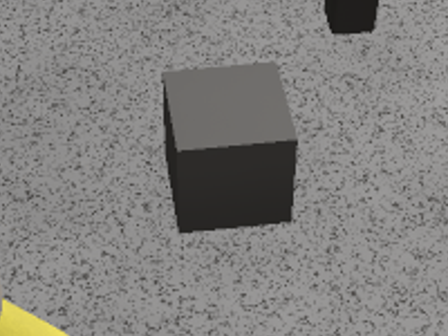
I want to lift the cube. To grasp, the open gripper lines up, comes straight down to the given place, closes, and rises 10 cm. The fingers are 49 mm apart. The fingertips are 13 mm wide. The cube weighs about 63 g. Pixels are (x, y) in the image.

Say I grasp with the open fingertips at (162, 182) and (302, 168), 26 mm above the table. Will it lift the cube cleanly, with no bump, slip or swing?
Yes.
